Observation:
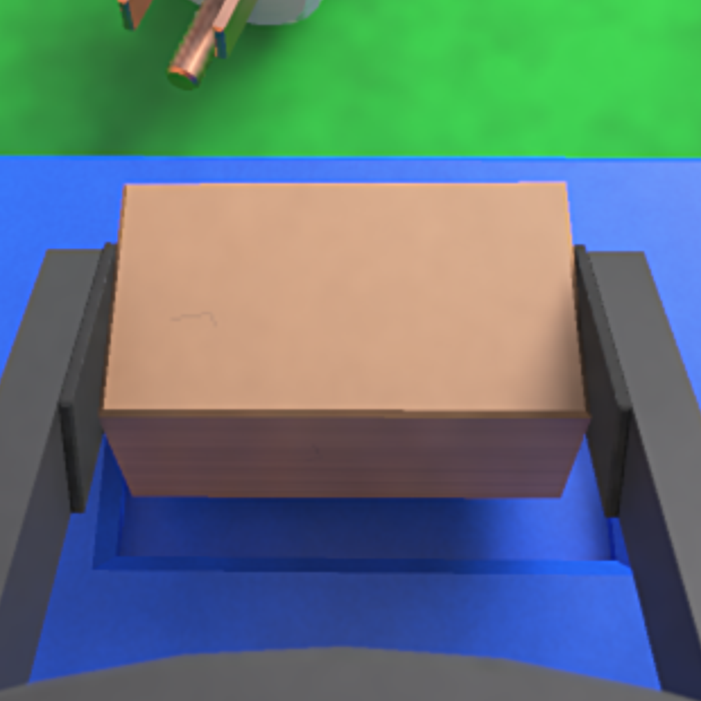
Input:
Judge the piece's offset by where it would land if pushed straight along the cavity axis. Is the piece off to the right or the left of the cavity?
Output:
It's off to the left.
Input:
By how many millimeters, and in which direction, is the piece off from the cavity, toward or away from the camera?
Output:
1.1 mm away from the camera
